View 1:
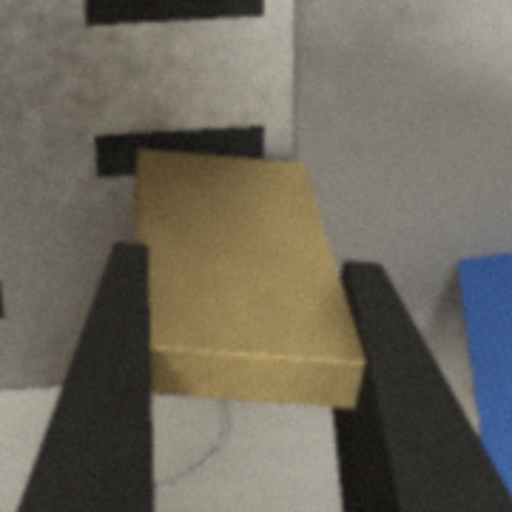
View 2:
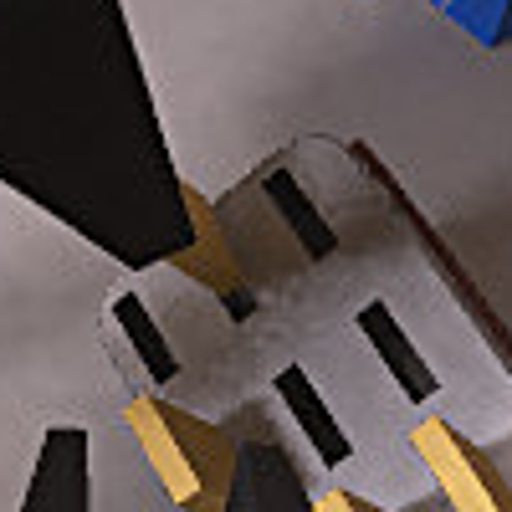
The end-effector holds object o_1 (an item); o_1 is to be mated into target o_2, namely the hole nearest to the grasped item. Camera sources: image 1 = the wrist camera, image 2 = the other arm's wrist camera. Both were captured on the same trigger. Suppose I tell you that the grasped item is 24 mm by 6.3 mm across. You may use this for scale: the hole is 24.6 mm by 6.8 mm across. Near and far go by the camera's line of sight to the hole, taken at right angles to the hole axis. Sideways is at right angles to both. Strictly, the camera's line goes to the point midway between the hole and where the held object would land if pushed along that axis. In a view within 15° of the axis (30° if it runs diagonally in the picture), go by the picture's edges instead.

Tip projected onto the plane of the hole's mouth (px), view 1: [217, 168]
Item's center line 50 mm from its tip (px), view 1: [250, 360]
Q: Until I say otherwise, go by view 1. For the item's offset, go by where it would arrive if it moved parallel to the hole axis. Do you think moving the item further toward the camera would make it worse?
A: No
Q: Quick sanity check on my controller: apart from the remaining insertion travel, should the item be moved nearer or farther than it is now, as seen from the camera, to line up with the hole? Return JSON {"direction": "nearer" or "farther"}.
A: {"direction": "nearer"}
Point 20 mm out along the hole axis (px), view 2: [181, 248]
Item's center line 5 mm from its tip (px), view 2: [204, 240]
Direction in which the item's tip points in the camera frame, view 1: [-0.03, -0.54, 0.84]
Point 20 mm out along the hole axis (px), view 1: [187, 212]
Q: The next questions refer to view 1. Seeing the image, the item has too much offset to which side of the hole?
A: The right
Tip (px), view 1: [218, 175]
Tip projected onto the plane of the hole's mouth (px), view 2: [219, 250]
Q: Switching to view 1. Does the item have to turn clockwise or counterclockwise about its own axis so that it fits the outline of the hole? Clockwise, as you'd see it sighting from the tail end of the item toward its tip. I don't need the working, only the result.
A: Counterclockwise
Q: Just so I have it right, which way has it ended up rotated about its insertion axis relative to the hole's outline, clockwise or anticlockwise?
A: Clockwise
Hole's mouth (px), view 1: [179, 151]
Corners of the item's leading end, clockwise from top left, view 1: [138, 148], [303, 162], [296, 202], [133, 188]
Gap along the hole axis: 2.7 mm
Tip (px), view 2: [214, 247]
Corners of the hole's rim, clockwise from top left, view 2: [184, 246], [206, 227], [260, 307], [236, 325]
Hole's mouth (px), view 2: [221, 275]
